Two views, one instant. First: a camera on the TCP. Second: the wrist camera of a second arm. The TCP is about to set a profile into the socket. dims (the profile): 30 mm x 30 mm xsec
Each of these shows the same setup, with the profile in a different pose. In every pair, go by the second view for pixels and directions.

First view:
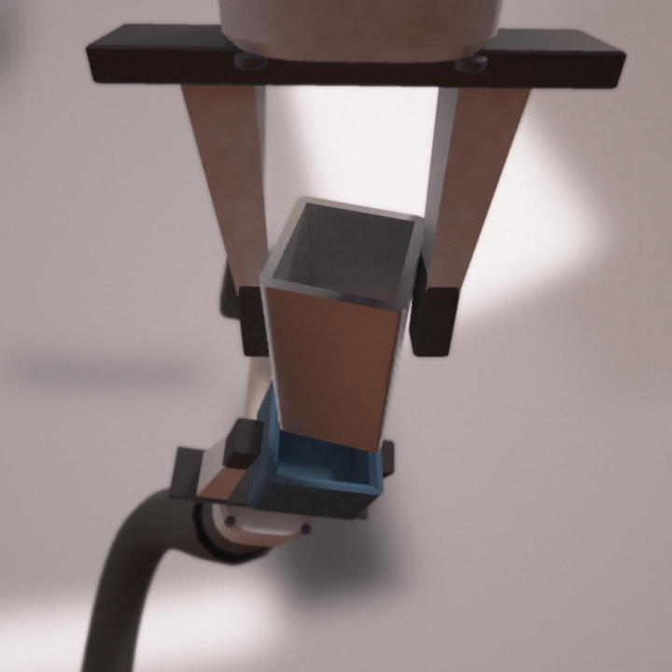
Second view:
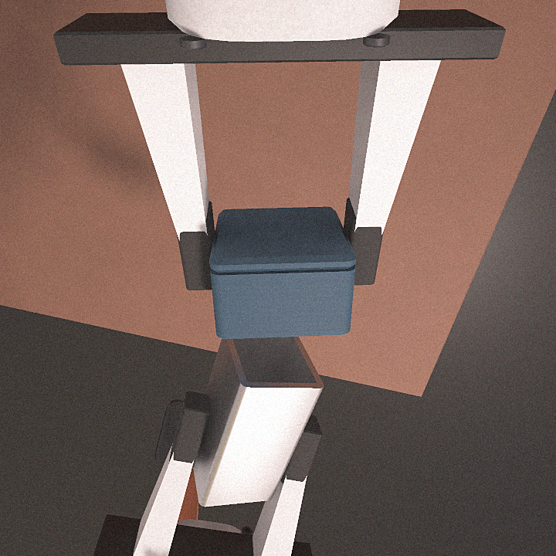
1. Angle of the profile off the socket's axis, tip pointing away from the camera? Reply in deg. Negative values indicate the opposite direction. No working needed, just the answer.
1.6
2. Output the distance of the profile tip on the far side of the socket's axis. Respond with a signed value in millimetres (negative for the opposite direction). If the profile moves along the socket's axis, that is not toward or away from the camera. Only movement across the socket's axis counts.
-0.2
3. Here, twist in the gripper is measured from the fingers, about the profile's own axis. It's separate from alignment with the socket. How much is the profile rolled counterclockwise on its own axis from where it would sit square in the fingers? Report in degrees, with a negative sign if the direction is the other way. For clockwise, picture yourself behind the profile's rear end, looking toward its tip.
-15.1
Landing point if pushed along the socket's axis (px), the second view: (271, 302)
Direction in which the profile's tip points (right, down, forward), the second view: [0.30, -0.85, -0.44]

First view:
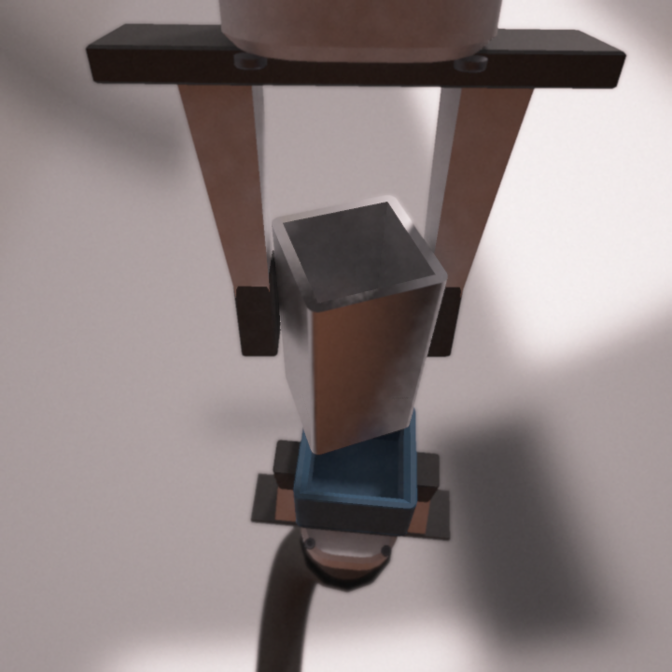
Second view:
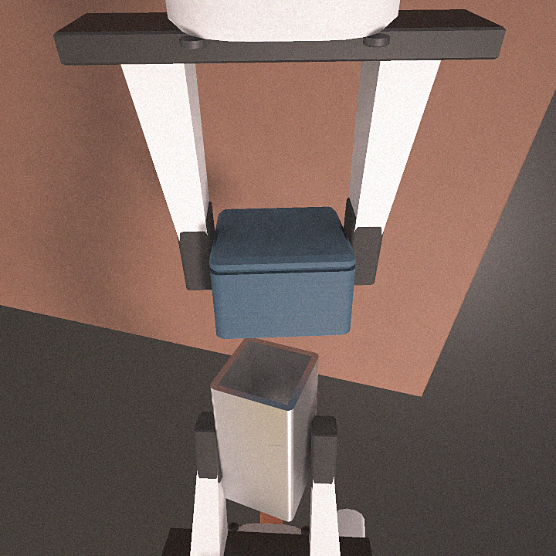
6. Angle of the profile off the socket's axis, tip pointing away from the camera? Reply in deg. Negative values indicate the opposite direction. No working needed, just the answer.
-1.3
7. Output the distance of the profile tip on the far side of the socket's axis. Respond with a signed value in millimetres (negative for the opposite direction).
-1.8
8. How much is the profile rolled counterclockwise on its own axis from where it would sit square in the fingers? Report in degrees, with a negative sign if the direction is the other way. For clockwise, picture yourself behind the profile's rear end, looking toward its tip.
18.7
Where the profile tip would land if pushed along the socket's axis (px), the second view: (264, 304)
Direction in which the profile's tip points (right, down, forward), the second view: [-0.01, -0.86, -0.51]

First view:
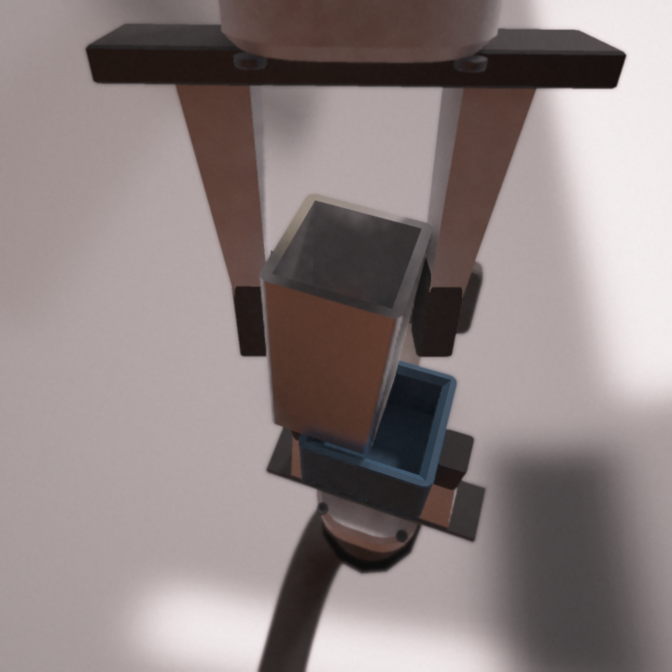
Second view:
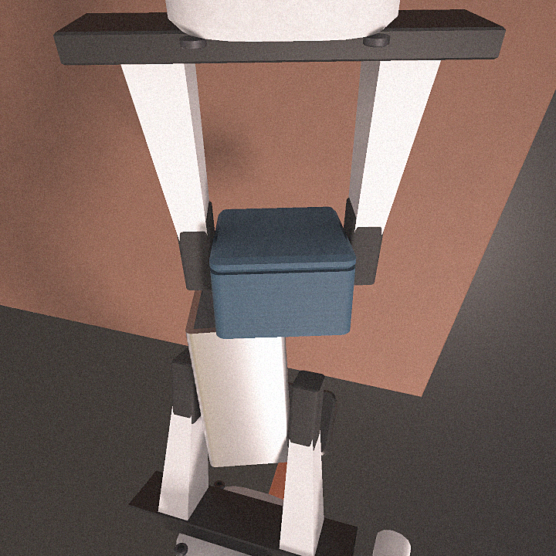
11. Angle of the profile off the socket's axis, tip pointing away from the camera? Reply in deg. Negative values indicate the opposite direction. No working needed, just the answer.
0.0
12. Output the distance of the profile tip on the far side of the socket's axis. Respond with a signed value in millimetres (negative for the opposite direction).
0.9
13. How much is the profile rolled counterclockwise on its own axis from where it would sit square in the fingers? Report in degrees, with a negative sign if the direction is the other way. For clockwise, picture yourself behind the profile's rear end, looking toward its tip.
-19.5
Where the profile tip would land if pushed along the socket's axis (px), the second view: (236, 301)
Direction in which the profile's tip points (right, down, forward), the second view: [-0.05, -0.87, -0.49]

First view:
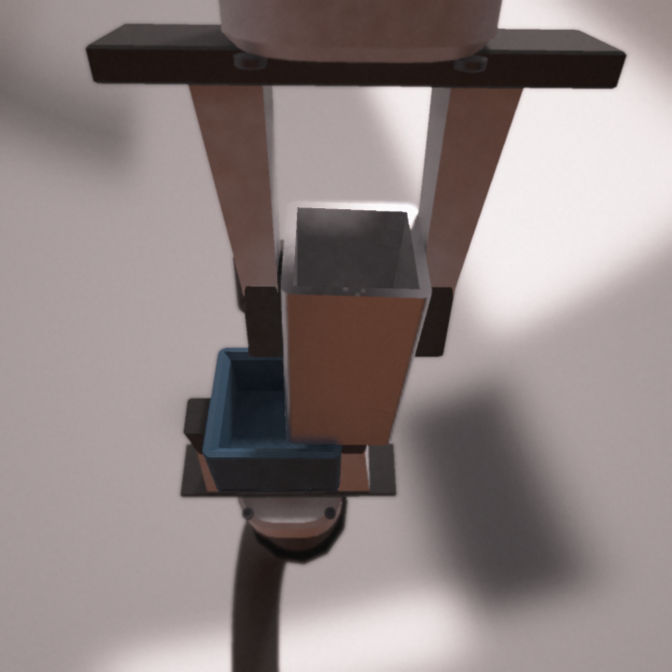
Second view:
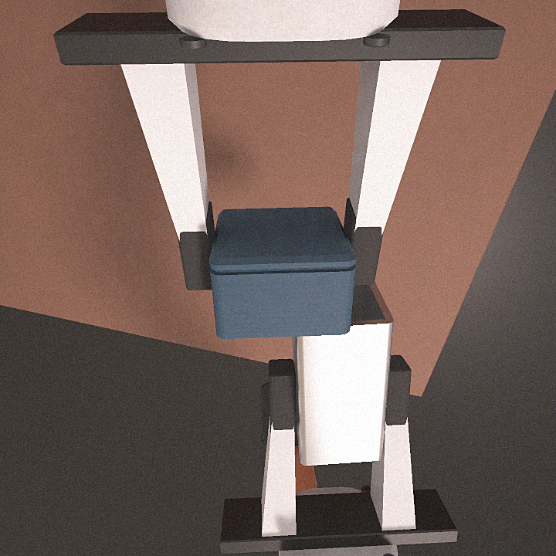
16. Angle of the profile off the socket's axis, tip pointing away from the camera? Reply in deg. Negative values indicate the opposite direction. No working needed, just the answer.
1.3
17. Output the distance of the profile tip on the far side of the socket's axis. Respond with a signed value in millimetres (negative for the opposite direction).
3.3
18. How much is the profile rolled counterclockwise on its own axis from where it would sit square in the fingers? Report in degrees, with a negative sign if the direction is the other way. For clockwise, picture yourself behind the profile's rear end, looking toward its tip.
0.0
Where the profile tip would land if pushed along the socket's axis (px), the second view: (337, 298)
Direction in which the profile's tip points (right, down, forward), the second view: [-0.05, -0.88, -0.46]

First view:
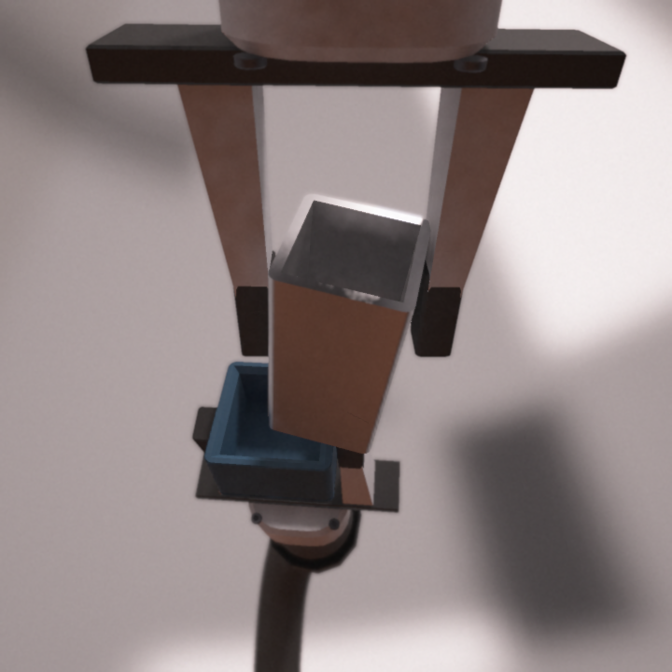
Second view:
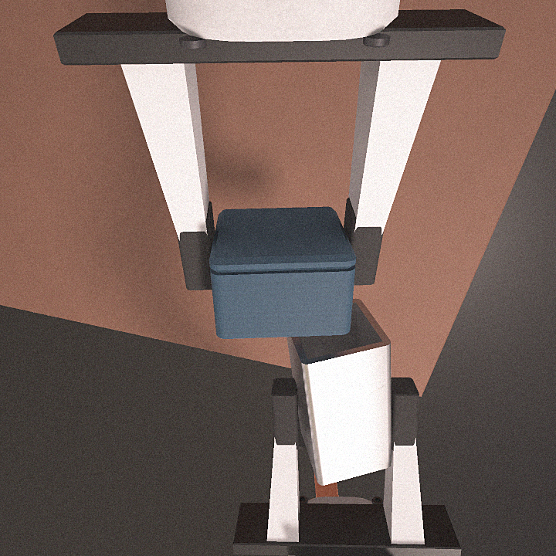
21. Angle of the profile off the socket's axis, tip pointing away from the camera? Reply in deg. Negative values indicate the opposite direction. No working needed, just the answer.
-0.8
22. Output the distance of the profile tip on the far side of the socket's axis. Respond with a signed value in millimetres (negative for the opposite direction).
4.6
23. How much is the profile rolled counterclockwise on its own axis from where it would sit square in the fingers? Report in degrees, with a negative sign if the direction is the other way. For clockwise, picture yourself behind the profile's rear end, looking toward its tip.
-14.4
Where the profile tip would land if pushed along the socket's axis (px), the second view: (335, 295)
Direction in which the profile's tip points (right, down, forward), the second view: [-0.13, -0.86, -0.49]
